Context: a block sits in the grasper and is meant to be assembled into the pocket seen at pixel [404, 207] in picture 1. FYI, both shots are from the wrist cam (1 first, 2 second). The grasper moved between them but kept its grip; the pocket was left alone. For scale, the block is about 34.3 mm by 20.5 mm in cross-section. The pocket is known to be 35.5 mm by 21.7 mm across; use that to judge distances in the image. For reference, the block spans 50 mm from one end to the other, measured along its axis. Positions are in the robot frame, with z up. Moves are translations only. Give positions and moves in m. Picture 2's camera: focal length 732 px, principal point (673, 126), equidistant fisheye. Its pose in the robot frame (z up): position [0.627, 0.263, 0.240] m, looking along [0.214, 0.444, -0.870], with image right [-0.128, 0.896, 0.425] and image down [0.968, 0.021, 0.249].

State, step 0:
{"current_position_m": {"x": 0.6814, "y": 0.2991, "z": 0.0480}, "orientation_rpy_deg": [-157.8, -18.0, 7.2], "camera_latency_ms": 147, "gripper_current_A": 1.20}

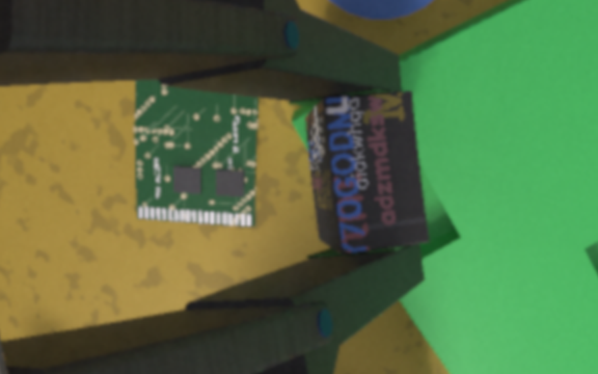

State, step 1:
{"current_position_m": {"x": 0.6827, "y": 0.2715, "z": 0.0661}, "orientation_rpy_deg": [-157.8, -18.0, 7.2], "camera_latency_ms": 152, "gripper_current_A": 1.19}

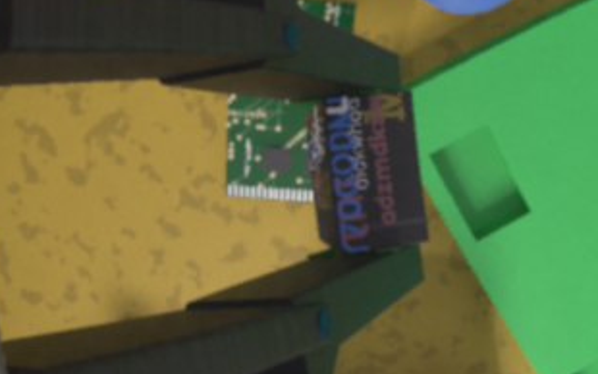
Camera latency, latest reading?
152 ms
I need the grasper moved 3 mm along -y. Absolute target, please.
{"x": 0.6827, "y": 0.2685, "z": 0.0661}
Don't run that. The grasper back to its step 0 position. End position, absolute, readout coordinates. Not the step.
{"x": 0.6814, "y": 0.2991, "z": 0.0480}
